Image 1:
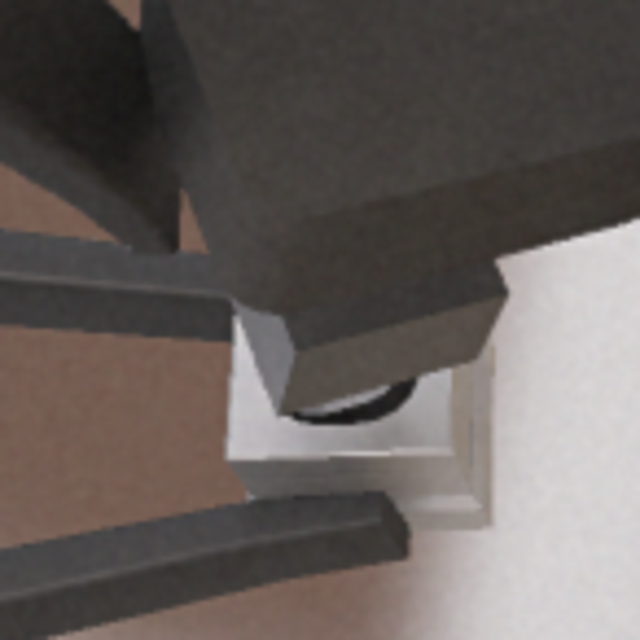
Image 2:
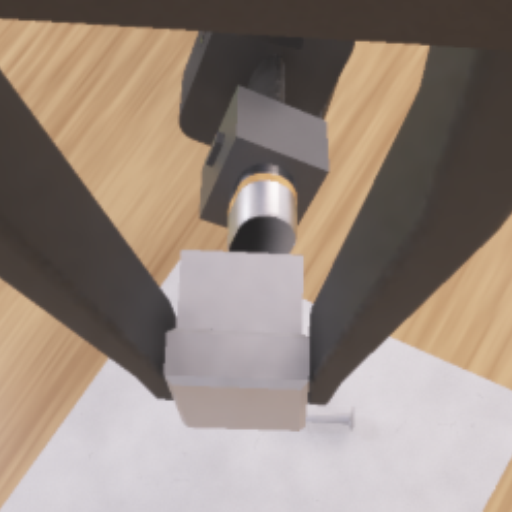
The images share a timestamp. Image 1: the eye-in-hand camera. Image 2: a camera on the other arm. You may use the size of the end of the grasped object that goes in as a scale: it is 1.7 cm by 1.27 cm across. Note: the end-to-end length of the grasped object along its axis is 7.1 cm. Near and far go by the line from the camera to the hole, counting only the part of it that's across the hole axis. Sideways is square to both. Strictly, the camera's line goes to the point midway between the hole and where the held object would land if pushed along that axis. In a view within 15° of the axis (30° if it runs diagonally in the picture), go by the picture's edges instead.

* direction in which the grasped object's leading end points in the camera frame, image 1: [-0.30, 0.40, 0.86]
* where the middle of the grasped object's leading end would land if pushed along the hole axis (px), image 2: [260, 283]
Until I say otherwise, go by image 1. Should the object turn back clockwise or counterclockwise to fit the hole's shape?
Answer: clockwise
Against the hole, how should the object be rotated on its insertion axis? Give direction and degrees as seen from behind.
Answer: Clockwise 23°
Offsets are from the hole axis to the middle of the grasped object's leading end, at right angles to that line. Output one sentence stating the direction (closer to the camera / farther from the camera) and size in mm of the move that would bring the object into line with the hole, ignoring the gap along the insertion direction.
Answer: Move it 2.7 mm farther from the camera.
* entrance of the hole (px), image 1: [342, 366]
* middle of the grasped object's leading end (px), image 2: [262, 245]
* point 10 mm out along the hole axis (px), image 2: [247, 237]
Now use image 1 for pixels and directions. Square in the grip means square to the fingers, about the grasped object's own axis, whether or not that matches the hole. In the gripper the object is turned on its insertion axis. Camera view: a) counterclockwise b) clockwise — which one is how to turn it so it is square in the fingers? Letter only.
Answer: b
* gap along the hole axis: 8.5 mm
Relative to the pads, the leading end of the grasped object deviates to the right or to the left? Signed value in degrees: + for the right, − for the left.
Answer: -13
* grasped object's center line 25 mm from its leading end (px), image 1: [359, 264]
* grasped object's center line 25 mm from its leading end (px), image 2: [262, 164]
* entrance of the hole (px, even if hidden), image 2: [245, 282]
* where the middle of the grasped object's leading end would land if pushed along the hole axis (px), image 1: [342, 389]
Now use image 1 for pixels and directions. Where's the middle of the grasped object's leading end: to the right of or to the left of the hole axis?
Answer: left
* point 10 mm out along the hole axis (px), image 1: [325, 333]
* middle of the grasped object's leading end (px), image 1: [327, 361]
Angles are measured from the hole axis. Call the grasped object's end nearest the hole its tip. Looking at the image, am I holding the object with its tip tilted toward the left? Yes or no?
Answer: Yes
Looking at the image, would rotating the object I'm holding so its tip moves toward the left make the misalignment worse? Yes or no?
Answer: Yes
